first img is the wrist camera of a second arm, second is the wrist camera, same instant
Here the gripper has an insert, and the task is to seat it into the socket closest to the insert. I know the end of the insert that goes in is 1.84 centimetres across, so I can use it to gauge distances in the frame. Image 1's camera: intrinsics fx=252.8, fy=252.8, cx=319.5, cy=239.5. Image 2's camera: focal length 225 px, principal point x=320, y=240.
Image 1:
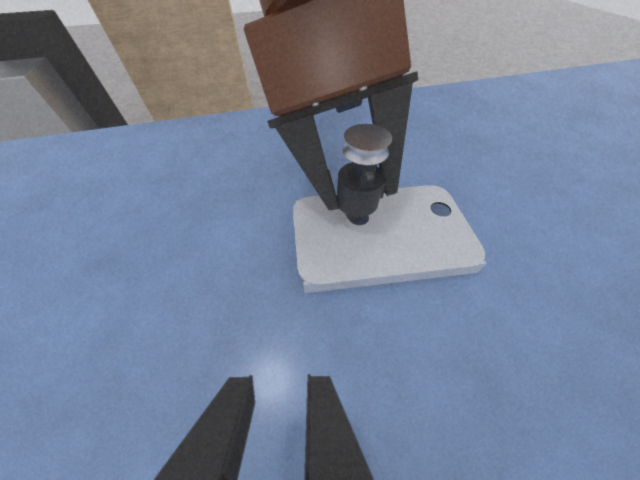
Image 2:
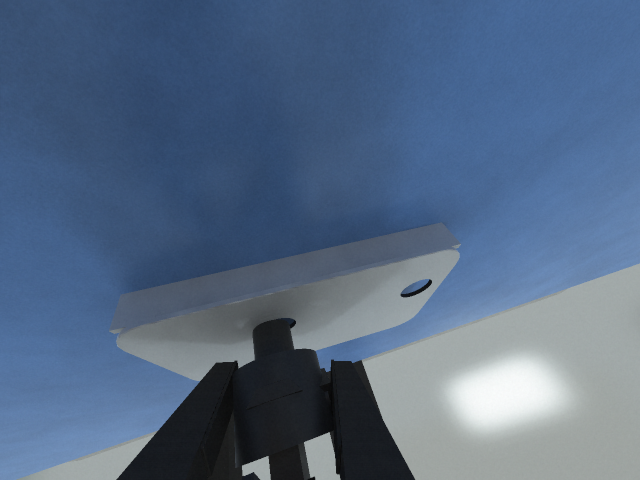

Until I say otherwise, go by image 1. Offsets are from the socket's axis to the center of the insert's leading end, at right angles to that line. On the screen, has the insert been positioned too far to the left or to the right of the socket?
It has been positioned too far to the left.

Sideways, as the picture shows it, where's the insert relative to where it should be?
Too far left

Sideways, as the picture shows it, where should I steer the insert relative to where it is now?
Further right

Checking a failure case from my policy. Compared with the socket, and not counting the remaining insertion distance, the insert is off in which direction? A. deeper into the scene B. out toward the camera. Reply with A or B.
A

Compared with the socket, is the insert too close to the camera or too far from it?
Too far
